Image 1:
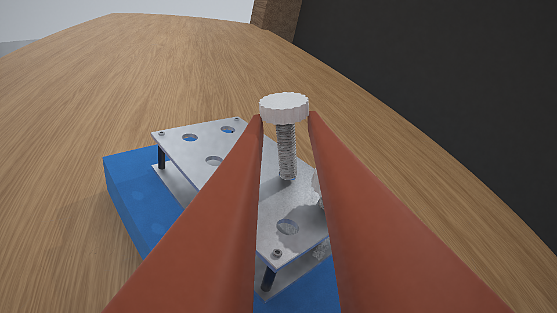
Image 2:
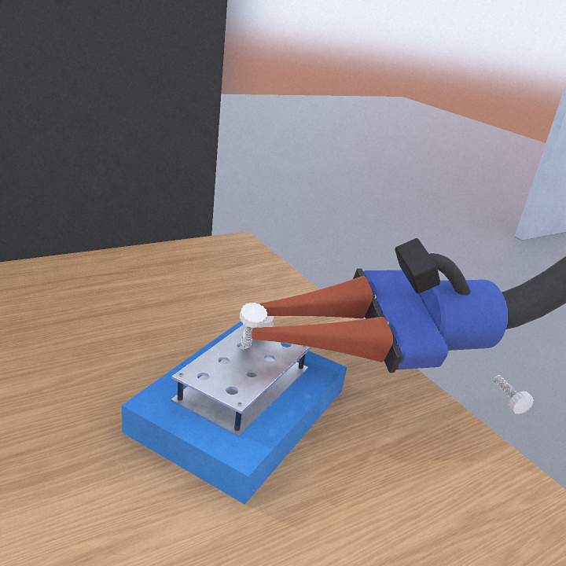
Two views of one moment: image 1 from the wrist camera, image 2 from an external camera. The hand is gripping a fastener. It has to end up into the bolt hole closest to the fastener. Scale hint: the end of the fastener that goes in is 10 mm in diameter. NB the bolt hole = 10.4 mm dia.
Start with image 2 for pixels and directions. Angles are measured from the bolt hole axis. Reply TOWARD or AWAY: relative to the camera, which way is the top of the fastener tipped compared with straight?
TOWARD

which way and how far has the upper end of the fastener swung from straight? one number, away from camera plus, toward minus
-15°

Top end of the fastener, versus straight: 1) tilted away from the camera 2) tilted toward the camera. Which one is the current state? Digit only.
2

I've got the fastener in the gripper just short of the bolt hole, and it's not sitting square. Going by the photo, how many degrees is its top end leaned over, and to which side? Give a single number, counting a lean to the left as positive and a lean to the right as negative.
-6°

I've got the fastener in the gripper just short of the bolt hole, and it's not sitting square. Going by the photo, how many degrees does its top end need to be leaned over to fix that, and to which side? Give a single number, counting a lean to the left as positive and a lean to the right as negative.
6°

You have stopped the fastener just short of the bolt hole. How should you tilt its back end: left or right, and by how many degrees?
Left, 6°

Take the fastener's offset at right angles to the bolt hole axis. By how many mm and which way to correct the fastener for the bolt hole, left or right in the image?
2.9 mm left
